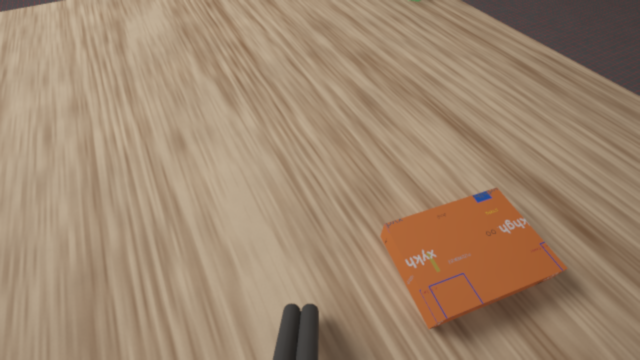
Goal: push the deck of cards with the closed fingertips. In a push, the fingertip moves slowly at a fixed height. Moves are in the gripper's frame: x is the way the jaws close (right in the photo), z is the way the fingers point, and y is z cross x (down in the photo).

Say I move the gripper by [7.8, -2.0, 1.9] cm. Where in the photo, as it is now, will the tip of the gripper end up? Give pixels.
[429, 266]

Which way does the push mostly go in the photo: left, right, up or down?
right

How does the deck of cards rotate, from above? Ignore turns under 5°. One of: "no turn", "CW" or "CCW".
no turn
